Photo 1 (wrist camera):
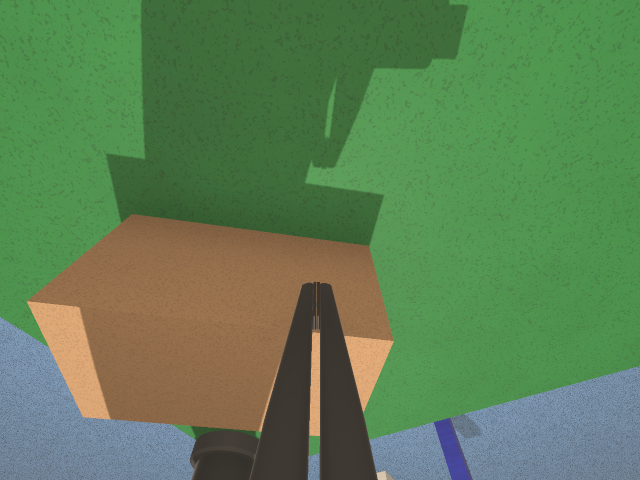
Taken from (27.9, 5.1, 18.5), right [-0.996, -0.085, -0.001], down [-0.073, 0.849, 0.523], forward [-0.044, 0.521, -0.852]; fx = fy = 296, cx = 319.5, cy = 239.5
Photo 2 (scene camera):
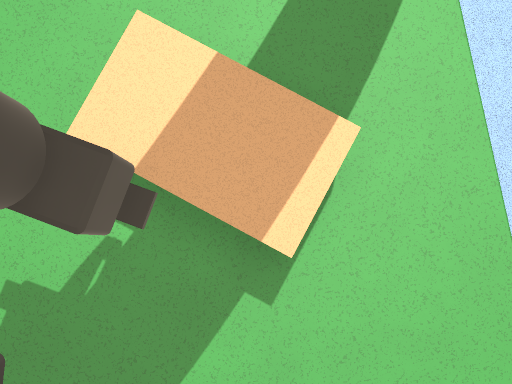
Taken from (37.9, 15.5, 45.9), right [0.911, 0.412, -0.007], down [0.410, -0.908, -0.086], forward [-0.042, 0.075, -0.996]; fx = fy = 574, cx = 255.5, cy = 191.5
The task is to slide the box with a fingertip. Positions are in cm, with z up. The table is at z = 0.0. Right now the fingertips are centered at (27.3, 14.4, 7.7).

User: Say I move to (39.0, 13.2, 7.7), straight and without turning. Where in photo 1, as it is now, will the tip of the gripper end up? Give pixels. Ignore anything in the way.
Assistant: (50, 250)

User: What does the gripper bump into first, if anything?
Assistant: Nothing

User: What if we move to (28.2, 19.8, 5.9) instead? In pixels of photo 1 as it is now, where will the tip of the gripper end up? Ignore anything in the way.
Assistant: (294, 334)

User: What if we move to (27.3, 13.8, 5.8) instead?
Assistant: (318, 254)

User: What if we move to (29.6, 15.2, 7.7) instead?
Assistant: (267, 298)

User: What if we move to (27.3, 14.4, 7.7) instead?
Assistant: (316, 288)
